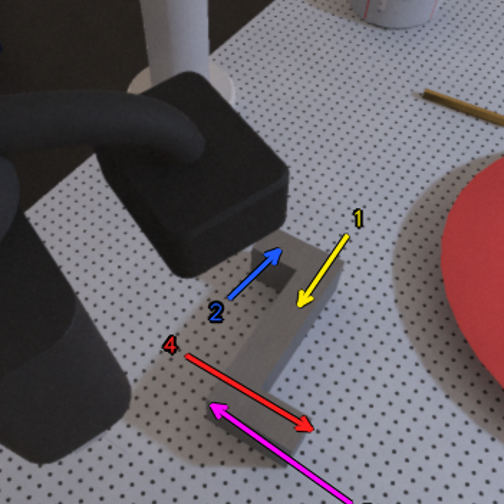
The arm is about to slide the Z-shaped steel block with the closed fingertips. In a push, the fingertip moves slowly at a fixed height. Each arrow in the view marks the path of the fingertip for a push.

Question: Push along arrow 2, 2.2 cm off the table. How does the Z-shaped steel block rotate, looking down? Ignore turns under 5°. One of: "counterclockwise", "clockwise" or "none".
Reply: clockwise
